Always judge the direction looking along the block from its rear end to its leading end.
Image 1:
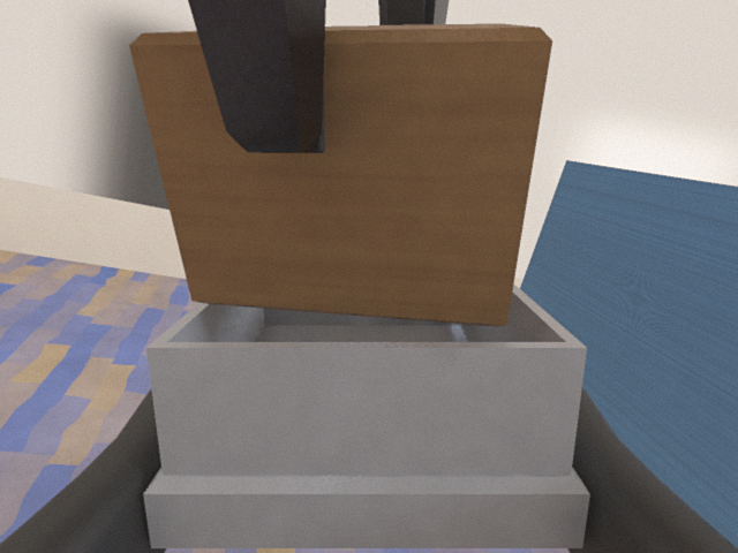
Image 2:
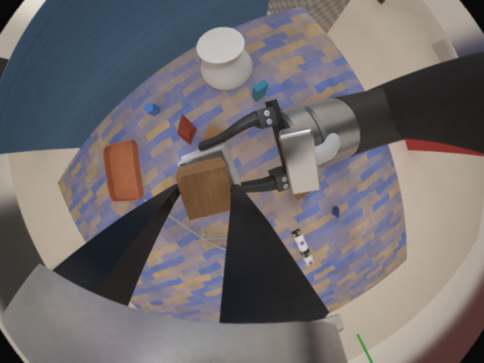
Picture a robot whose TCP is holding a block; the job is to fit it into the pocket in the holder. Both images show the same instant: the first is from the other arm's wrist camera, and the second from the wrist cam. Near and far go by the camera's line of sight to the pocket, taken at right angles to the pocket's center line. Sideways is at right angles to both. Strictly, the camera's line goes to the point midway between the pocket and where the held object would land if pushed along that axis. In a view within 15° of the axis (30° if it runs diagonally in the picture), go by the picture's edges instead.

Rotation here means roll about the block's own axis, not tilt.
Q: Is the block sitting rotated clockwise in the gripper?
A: No
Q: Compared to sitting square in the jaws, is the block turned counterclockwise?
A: Yes
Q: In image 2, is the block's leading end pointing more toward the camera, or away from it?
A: Away
